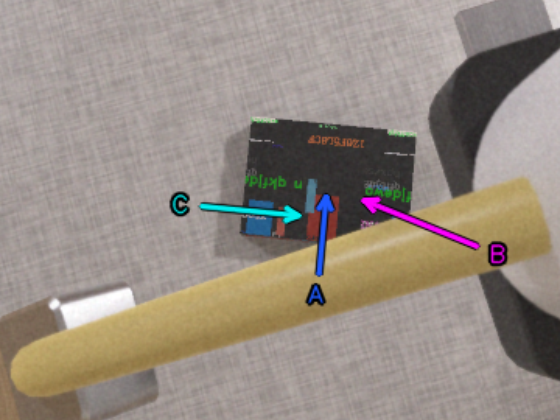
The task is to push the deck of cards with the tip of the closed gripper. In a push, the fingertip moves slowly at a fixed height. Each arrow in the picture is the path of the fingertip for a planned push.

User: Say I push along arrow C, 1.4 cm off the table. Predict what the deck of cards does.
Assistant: It slides, and turns counterclockwise by about 25° (seen from above).
